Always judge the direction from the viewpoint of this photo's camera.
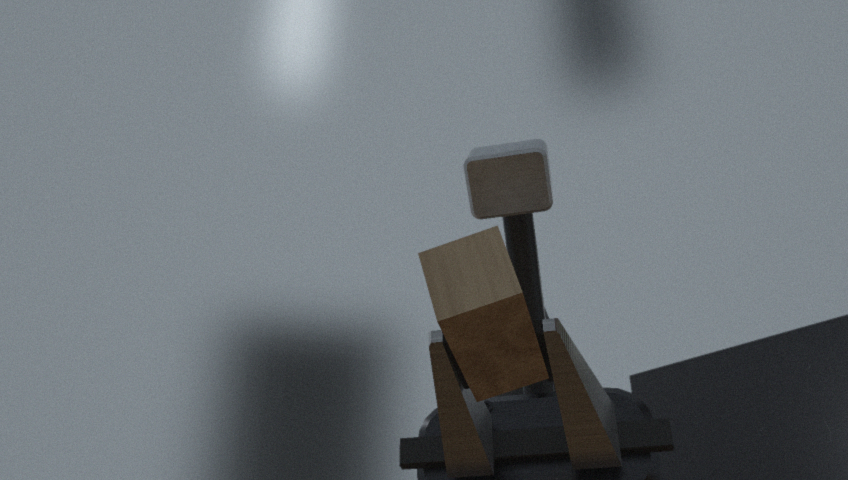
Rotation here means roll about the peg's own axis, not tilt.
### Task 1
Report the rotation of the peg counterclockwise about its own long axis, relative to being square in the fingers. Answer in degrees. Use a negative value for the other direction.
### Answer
+14
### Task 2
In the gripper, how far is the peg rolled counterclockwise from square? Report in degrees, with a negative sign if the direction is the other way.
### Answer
+14
